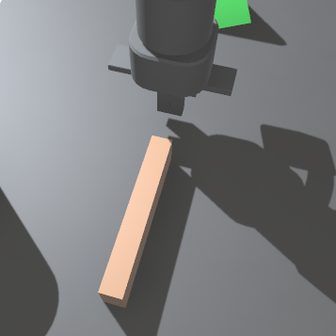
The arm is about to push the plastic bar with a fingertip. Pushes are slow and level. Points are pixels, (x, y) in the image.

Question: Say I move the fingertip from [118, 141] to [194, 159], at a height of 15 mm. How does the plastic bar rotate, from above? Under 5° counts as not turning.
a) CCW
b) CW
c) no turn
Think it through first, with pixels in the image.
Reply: In the image, it goes mostly right.
The center of mass is at [139, 216].
The push's line passes above the center of mass.
Pushing right, above the center of mass, turns it clockwise.
Answer: b
